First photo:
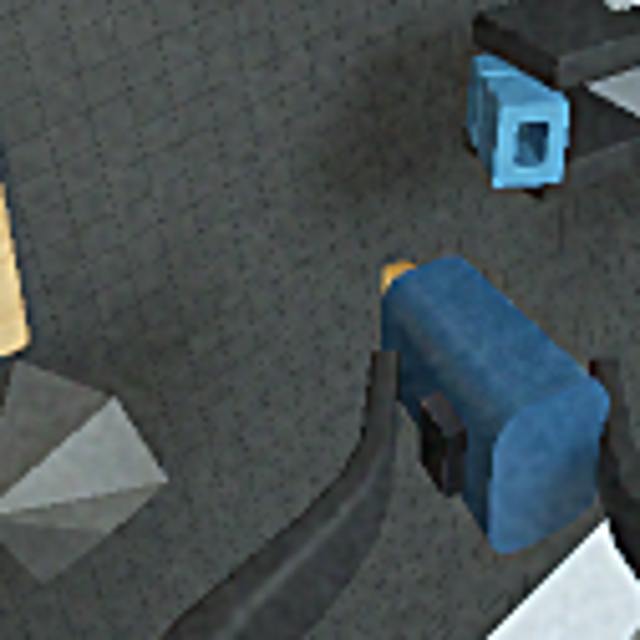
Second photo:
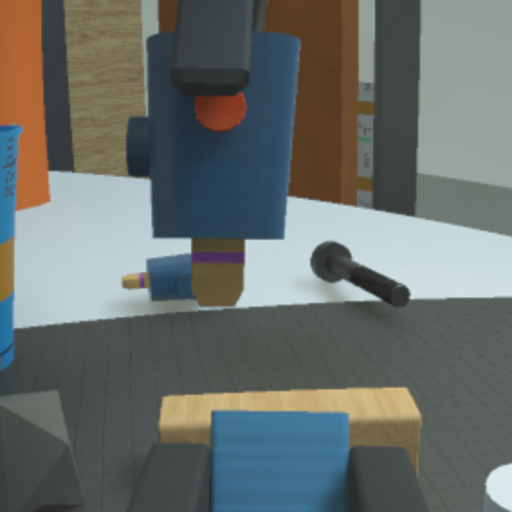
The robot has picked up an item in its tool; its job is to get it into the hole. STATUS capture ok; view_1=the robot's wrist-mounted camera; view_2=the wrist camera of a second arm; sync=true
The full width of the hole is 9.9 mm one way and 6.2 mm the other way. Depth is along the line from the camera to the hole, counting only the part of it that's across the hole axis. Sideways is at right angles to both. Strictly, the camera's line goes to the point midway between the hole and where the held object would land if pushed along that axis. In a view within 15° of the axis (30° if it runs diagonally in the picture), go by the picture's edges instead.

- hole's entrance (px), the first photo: (531, 145)
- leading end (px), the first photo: (392, 278)
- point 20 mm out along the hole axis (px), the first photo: (565, 204)
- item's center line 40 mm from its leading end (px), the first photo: (525, 440)
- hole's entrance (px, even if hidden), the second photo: (279, 416)
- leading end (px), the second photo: (217, 306)
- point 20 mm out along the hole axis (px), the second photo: (282, 270)
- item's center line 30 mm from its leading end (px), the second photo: (221, 132)
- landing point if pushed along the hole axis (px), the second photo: (214, 434)
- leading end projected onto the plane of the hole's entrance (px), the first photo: (371, 205)
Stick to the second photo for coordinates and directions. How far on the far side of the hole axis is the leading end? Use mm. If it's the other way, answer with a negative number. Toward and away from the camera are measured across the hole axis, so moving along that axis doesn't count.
31
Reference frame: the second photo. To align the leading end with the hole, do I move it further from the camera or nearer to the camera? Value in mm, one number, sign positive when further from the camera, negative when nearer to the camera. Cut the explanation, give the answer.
-31
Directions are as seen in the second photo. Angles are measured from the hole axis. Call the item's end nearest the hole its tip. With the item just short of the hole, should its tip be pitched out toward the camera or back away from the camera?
Out toward the camera
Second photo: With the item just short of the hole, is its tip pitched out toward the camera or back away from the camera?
Back away from the camera
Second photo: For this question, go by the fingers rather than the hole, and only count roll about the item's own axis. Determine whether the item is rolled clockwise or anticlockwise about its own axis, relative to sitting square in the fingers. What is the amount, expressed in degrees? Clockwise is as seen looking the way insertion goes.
0°
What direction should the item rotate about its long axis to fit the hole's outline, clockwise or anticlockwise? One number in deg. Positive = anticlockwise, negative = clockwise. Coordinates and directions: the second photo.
-3
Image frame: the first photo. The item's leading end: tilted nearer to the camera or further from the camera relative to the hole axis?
nearer
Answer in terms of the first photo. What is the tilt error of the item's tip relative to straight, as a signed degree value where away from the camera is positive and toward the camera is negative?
-7°
